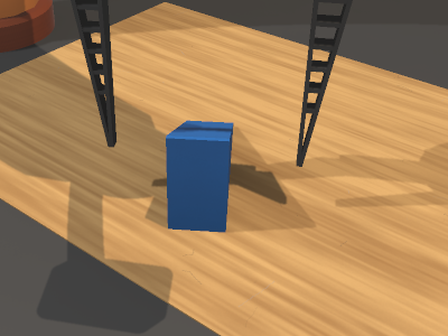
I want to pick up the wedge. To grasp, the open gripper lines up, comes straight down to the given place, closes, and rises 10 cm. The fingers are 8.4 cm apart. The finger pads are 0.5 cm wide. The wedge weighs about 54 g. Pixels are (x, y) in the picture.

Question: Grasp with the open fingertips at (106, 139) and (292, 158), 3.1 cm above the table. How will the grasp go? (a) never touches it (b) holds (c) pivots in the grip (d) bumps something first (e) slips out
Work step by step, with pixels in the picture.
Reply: Way in: clear.
The fingers overlap it by 1.0 cm from their tips.
Width at the pads: 2.6 cm
Once gripped, the pads press on it head-on.
Weight: about 54 g
Center of mass: (202, 160), 1.2 cm horizontally from the middle of where it's gripped
The pads can hold that.
Answer: b
